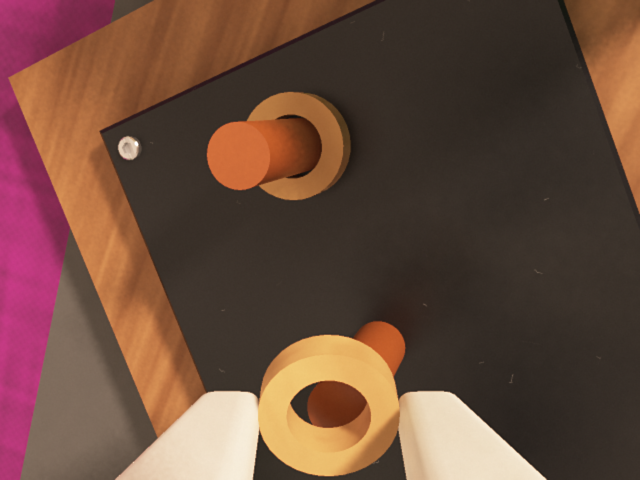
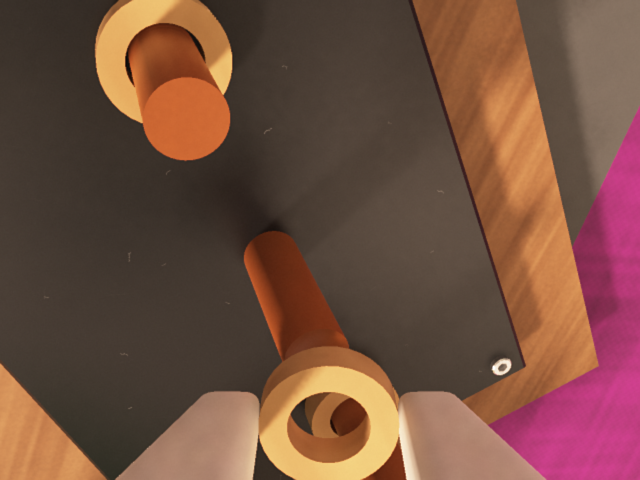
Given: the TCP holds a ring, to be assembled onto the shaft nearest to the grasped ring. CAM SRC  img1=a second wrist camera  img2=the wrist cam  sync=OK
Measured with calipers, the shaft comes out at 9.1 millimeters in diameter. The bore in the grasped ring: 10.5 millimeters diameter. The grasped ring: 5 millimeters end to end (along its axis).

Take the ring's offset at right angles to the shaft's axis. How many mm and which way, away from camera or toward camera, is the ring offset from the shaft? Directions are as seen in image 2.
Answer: 4 mm away from the camera.
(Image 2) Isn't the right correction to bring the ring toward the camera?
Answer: Yes
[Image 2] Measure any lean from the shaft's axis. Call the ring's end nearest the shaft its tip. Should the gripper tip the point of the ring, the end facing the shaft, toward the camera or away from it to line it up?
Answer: Toward the camera
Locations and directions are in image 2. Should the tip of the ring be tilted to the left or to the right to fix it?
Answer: The tip should be tilted to the left.
